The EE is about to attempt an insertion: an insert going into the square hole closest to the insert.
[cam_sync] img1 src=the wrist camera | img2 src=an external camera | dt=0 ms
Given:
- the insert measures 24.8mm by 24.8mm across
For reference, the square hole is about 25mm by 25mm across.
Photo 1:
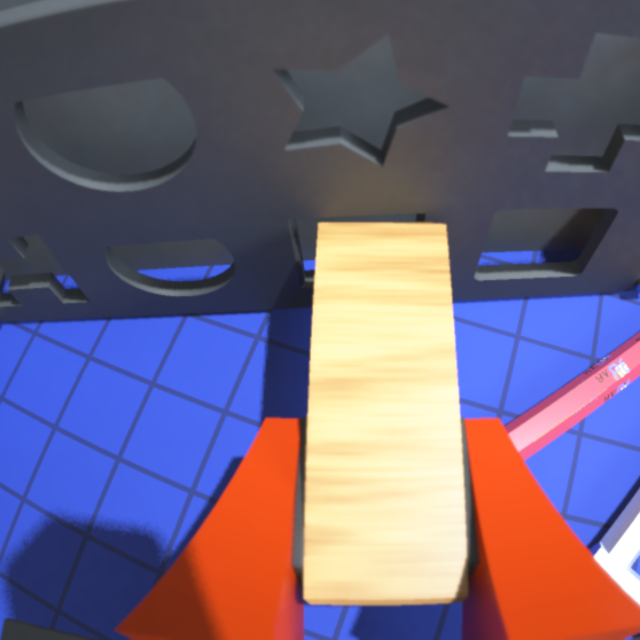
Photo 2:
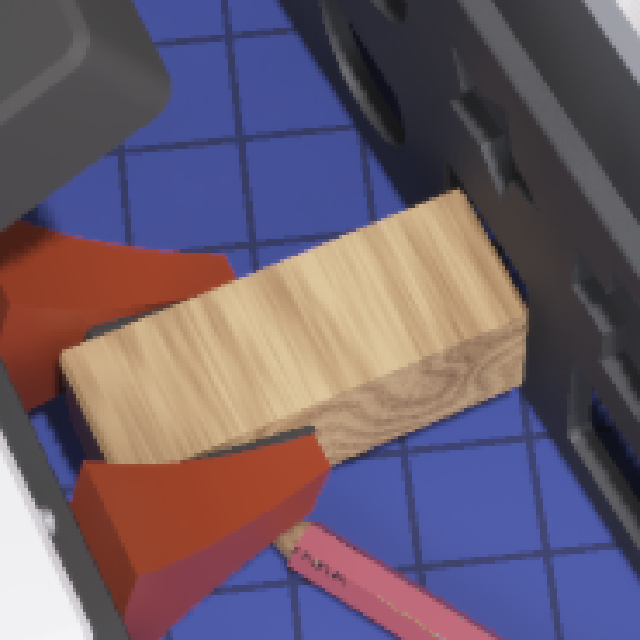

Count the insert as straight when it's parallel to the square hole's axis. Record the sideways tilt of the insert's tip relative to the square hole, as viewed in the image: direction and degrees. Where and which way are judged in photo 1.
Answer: Right, 4°
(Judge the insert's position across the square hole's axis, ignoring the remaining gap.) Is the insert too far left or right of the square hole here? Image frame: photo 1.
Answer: right
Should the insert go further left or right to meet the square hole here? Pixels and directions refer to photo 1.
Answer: left
